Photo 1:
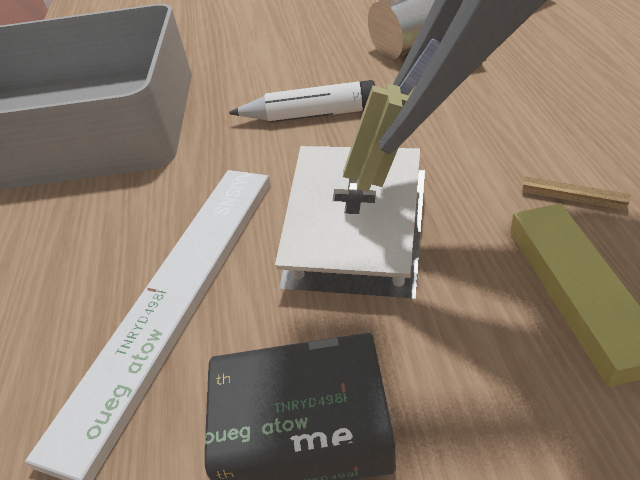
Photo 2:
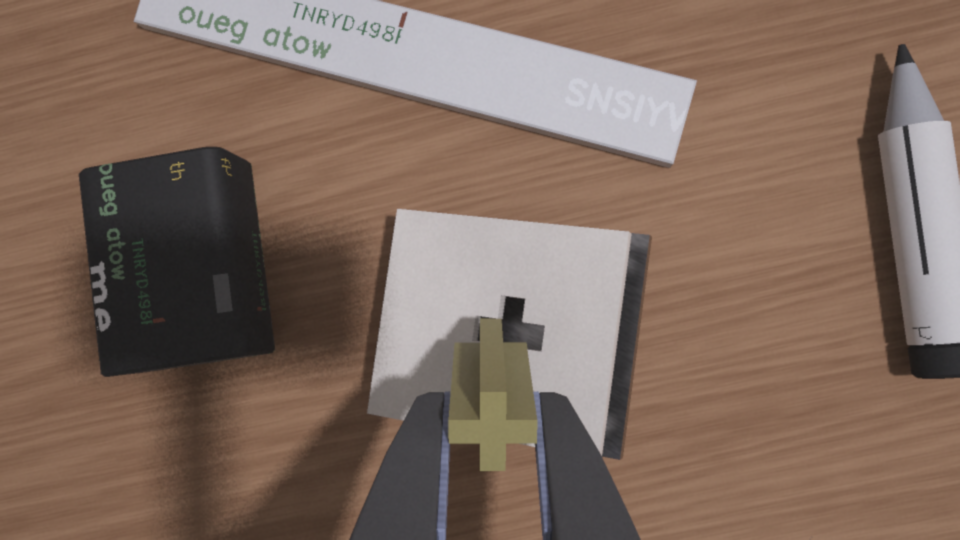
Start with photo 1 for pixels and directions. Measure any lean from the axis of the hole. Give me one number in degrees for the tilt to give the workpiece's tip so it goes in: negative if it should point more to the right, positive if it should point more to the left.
-25°
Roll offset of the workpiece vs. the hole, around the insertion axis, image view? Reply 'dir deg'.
ccw 4
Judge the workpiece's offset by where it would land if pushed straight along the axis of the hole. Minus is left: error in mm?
4.6 mm
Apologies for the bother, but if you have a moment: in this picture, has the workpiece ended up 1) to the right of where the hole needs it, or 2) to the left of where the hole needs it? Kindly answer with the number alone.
1
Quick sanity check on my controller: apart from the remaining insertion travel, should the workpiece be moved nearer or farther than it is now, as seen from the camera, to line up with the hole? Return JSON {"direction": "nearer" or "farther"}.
{"direction": "farther"}
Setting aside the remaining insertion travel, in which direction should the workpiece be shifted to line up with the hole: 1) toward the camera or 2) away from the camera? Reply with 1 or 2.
2
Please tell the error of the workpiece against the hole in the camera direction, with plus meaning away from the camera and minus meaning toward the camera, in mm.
-0.9 mm
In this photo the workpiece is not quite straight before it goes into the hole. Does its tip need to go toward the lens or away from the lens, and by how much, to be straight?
Away from the lens, 18°
